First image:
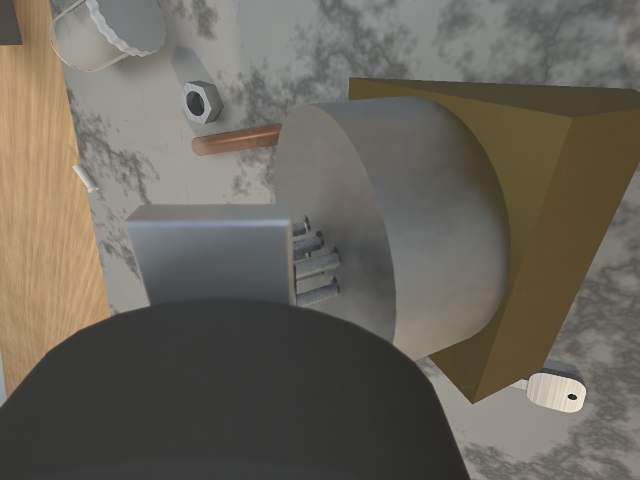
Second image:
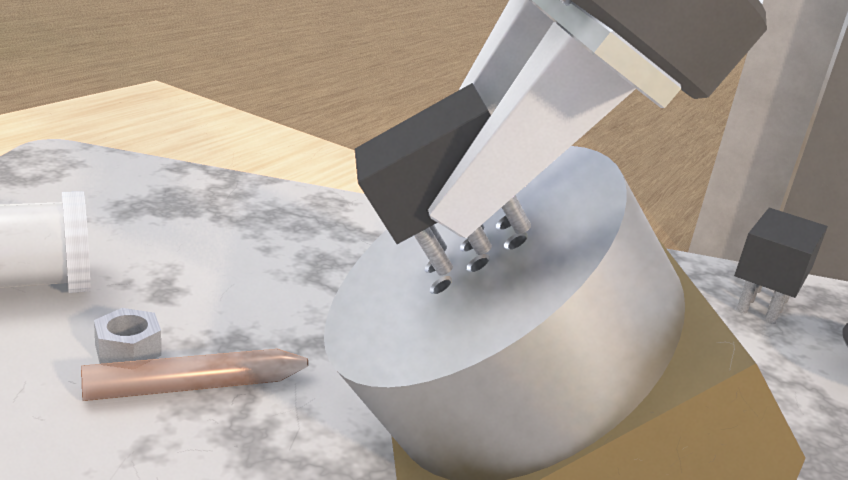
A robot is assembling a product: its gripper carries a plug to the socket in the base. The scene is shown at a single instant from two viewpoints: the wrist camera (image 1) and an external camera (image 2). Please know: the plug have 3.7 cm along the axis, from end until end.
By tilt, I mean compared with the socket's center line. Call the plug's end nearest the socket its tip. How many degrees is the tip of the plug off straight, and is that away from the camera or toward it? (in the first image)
3°, away from the camera

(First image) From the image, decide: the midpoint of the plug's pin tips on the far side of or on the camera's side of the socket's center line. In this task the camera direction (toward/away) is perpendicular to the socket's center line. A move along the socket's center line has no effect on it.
Camera's side

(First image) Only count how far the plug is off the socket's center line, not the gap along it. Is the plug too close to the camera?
Yes.

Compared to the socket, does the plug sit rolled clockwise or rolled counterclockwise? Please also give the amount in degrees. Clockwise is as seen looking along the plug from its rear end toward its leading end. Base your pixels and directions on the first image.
0°

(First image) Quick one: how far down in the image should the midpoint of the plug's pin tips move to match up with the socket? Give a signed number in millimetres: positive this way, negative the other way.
-1
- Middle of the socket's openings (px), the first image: (320, 253)
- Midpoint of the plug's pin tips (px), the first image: (318, 257)
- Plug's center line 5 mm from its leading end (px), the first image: (305, 261)
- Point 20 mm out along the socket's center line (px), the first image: (266, 266)
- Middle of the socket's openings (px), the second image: (474, 252)
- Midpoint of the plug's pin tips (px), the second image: (480, 239)
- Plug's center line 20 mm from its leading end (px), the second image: (447, 182)
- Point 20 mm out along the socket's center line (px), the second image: (437, 198)
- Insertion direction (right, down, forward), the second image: [0.52, 0.73, 0.44]
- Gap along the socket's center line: 2 mm
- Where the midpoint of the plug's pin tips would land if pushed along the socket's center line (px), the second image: (484, 245)
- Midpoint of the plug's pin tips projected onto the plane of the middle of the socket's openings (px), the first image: (323, 256)
